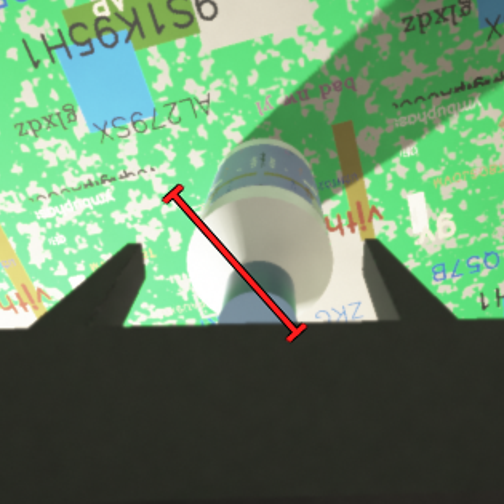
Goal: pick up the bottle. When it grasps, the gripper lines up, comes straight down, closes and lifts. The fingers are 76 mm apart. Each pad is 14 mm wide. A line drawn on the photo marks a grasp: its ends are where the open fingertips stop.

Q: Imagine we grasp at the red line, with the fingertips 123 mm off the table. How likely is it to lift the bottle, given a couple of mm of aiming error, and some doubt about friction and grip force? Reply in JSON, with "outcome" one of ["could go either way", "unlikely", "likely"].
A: {"outcome": "likely"}
